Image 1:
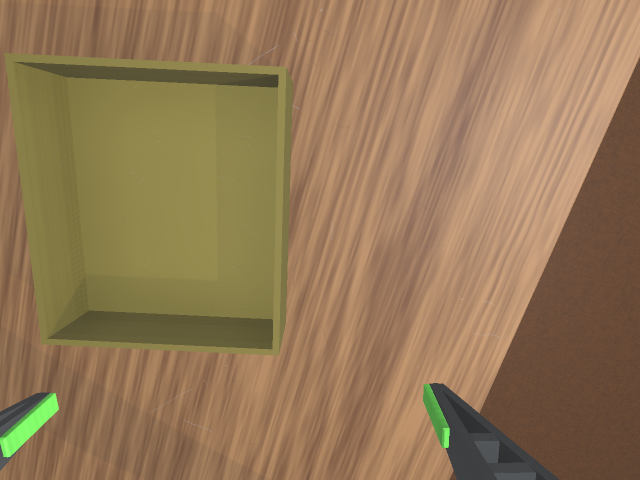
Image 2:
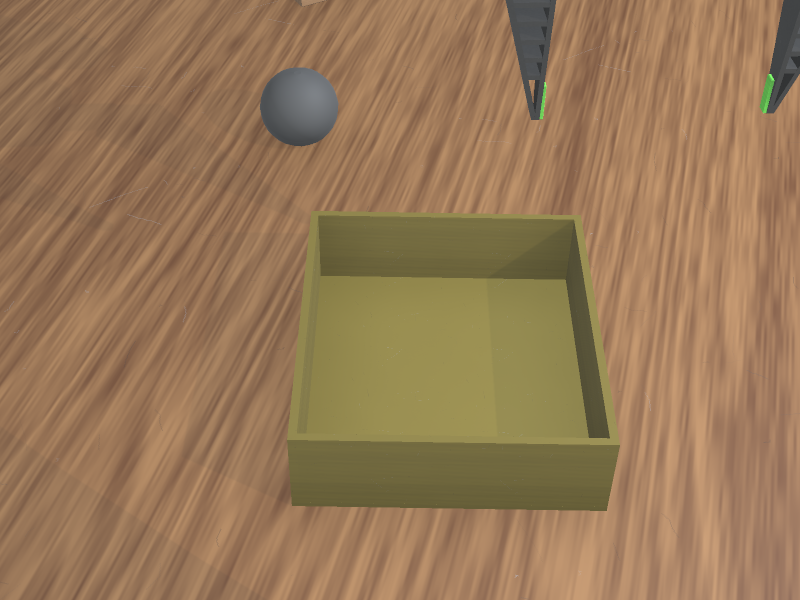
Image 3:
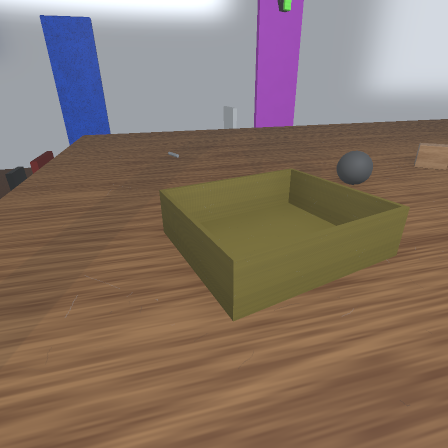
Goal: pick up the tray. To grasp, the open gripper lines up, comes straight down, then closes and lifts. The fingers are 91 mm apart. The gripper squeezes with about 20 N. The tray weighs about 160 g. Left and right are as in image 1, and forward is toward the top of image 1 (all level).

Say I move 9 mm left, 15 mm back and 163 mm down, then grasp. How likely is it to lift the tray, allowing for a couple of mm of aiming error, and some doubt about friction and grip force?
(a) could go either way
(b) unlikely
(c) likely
c

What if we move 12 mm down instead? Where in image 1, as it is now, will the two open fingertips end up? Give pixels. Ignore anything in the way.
(87, 373) and (411, 365)

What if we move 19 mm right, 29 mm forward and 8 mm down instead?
(137, 280) and (500, 269)
